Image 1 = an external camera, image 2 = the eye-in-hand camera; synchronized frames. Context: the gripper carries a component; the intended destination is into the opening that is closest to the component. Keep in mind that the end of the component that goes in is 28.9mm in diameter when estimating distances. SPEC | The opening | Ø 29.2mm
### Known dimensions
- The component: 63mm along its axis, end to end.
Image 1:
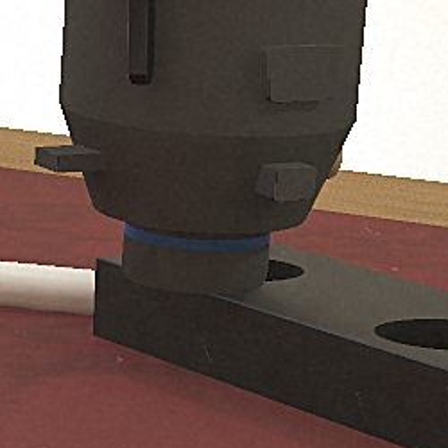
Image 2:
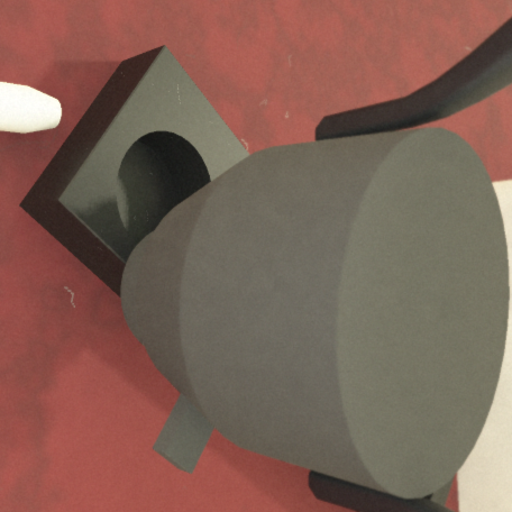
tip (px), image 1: (193, 277)
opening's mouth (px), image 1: (232, 268)
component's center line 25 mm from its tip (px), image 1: (203, 153)
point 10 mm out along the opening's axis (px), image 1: (235, 220)
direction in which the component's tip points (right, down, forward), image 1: [-0.05, 0.96, 0.28]
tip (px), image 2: (167, 289)
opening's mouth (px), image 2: (167, 195)
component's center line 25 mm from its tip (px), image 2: (252, 297)
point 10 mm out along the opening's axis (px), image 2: (197, 191)
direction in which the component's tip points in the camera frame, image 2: [-0.68, -0.05, 0.73]
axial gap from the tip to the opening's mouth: 1.4 mm
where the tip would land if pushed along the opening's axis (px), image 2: (163, 289)
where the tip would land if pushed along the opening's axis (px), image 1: (193, 284)

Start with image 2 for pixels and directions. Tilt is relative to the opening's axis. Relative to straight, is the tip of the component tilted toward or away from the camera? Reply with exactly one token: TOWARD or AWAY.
TOWARD

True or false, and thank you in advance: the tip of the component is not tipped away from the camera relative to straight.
True

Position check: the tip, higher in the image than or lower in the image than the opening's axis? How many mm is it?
21.6 mm lower

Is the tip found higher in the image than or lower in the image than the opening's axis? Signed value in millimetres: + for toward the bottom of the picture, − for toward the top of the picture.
21.6

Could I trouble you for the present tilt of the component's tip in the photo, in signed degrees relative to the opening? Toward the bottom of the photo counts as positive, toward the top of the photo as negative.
-2°

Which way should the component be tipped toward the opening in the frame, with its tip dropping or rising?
dropping

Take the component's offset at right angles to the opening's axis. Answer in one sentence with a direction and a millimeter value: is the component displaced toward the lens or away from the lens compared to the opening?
It is displaced 2.3 mm toward the lens.

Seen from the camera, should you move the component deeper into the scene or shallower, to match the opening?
Deeper

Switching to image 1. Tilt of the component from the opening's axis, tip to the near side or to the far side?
far side

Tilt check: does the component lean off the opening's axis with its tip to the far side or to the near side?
far side
